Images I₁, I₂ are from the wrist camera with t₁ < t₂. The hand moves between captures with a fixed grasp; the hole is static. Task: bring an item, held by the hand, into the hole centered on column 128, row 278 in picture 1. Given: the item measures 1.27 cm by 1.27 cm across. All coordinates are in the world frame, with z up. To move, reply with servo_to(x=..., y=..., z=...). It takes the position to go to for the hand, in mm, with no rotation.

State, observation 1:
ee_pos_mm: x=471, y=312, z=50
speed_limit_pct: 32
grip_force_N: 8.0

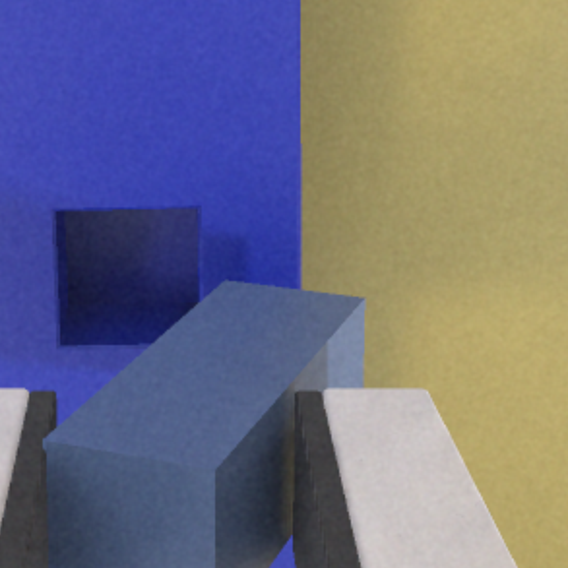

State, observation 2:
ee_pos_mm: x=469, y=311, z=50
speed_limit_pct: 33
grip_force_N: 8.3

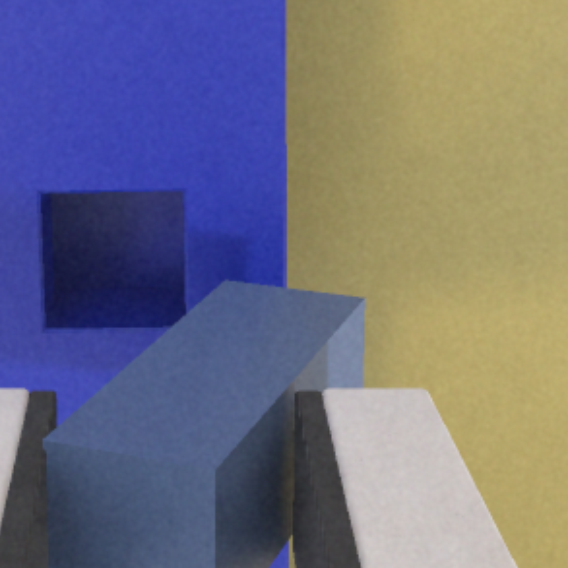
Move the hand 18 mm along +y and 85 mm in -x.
servo_to(x=384, y=329, z=50)

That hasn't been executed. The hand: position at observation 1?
x=471, y=312, z=50
